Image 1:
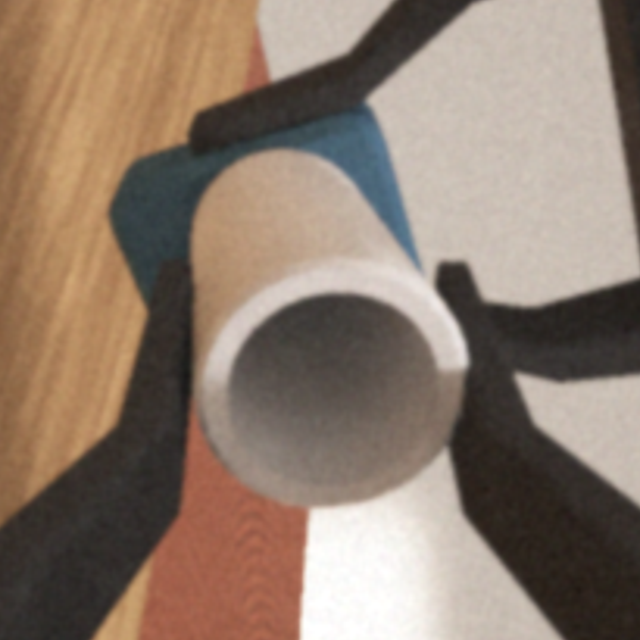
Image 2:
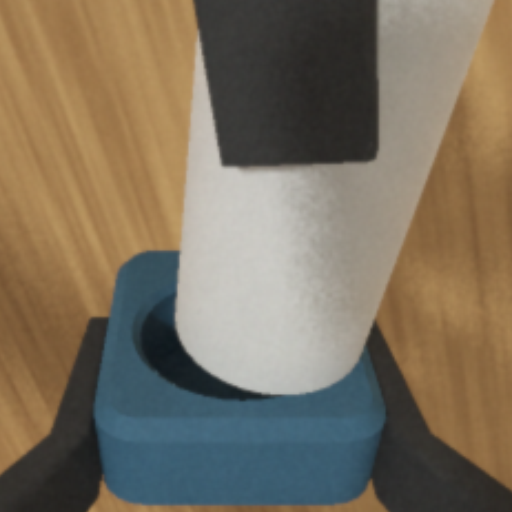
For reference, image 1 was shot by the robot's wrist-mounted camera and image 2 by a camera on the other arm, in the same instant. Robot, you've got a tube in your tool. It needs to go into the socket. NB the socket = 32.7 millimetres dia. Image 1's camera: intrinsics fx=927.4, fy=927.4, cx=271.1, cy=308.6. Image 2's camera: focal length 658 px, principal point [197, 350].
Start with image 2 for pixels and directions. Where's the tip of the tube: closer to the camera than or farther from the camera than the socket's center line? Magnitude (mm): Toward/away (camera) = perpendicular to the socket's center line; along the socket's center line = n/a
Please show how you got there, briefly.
Image 2: tip at [269, 322], socket at [237, 327]
Image 1: tip at [281, 238], socket at [281, 261]
Let g be the gap along the axis, d the offset away from image 2's camera, and s the offset to the right in image 2
s ≈ 5.3 mm
In image 2 it looks 1.0 mm out along the axis: 0.79 g + 0.61 d - 0.02 s = 1.0
In image 1 it looks 0.1 mm across the axis (right is positive): -0.98 d - 0.17 s = 0.1
Solving: g = 2.2 mm, d = -1.0 mm
=> closer, 1.0 mm

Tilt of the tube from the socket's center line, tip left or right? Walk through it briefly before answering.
Tip at [269, 322]
20 mm back along its center line: [291, 220]
If it were straight, that would be at [279, 212]
The difference has a component of 12.9 px right
At about 7.03 px/mm, that's 12.9 / 7.03 = 1.8 mm
Its tail end leans asin(1.8 / 20) = 5° that way, so its tip points left
=> left

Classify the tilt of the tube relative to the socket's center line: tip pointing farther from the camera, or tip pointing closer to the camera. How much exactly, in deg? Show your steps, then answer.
If it were straight, the tube would be seen about 53° from end-on
It's seen about 48° from end-on
Its tail end leans 53 - 48 = 5° closer to the camera, so its tip points farther from the camera
=> farther, 5 degrees

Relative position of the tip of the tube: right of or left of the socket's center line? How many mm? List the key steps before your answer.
Tip at [269, 322], socket at [237, 327]
Gap along the axis ≈ 2.2 mm
Pushed straight in, it lands at [268, 333]
Its miss has a component of 31.8 px right
Scale that way ≈ 6.01 px/mm
Offset = 31.8 / 6.01 = 5.3 mm
=> right, 5.3 mm
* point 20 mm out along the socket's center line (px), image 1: [283, 312]
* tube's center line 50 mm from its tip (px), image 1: [318, 349]
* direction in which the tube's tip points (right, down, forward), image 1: [-0.08, -0.34, 0.94]
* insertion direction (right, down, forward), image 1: [0.00, -0.45, 0.89]
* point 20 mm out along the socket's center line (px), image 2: [242, 220]
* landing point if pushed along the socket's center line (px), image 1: [281, 233]

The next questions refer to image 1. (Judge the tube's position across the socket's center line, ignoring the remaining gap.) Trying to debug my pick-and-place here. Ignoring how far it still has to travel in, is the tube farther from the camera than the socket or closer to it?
Closer
